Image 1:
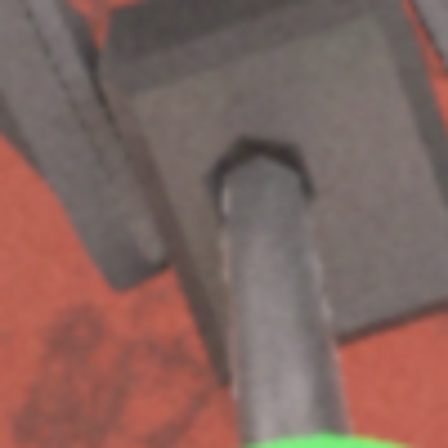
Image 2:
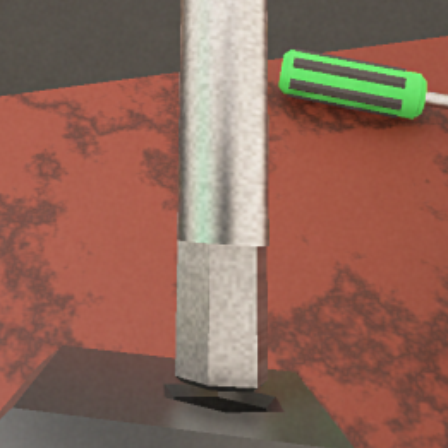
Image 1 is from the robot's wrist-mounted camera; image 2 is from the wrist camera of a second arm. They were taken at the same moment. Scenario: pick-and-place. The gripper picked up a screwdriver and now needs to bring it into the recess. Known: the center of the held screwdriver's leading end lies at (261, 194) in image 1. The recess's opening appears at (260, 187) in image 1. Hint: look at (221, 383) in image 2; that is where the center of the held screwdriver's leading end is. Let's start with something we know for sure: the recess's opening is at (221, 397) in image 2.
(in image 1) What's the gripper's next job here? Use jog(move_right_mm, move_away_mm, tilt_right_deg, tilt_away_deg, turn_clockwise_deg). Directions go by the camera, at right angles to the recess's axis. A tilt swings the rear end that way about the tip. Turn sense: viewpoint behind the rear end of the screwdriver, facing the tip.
jog(-0.1, -0.3, -2, 0, -19)
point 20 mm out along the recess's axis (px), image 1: (264, 278)
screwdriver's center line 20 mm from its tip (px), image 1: (273, 284)
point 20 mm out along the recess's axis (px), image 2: (230, 122)
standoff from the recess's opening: 0.8 mm
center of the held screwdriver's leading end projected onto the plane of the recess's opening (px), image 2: (221, 396)
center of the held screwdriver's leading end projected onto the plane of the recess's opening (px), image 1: (261, 190)
